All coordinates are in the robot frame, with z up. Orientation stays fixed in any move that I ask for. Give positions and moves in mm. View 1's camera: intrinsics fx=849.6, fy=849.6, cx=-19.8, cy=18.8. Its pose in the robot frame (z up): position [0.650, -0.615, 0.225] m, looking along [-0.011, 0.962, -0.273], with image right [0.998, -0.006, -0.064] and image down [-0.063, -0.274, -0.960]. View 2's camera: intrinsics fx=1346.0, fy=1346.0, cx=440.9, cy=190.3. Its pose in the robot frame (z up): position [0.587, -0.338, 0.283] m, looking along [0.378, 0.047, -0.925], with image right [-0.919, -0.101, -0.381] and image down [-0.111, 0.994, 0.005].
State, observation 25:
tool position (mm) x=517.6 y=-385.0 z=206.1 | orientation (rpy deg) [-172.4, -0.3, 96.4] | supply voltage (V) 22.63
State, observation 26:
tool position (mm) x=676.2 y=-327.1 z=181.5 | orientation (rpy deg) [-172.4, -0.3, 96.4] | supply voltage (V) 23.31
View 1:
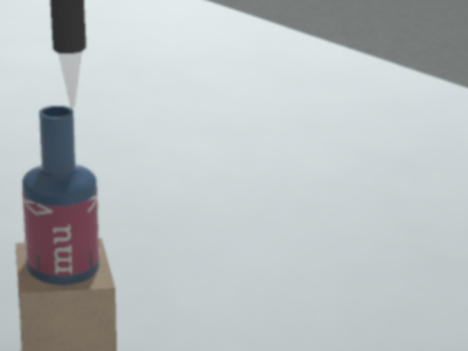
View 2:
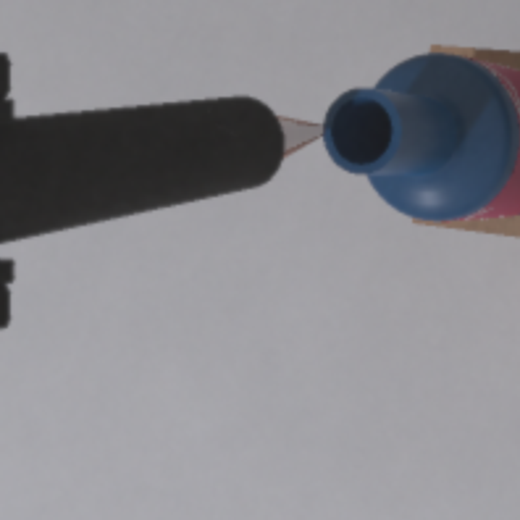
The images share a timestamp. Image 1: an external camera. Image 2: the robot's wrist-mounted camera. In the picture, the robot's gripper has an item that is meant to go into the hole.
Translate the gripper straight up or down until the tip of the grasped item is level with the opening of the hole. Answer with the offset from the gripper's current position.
x=0.0 y=0.0 z=-1.1

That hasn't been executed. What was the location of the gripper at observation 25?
x=517.6 y=-385.0 z=206.1
